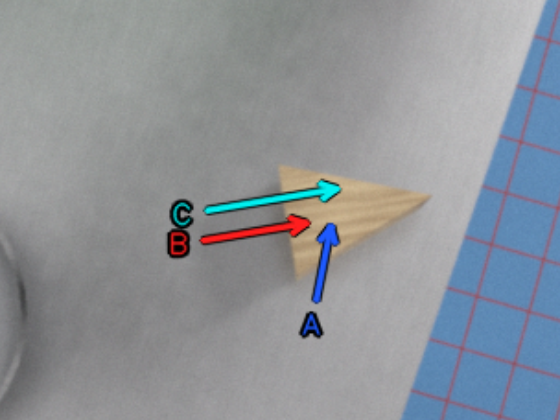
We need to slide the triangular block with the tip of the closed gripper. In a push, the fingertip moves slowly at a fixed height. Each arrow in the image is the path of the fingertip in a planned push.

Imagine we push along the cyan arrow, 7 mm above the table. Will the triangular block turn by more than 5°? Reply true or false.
true
